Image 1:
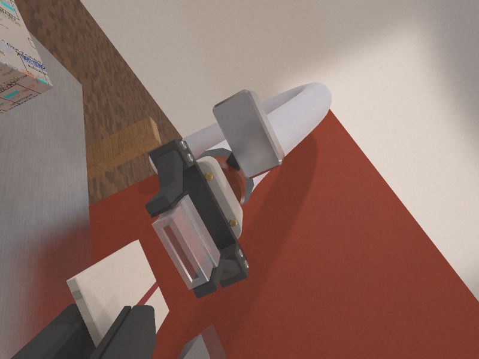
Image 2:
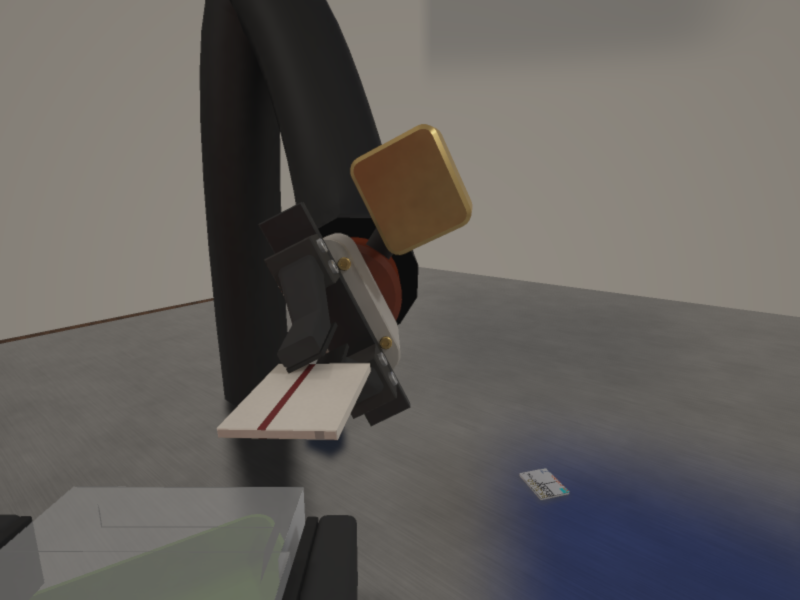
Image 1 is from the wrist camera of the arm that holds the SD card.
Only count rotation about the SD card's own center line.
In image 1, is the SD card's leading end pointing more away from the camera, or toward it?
away

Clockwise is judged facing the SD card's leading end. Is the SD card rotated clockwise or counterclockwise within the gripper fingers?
clockwise
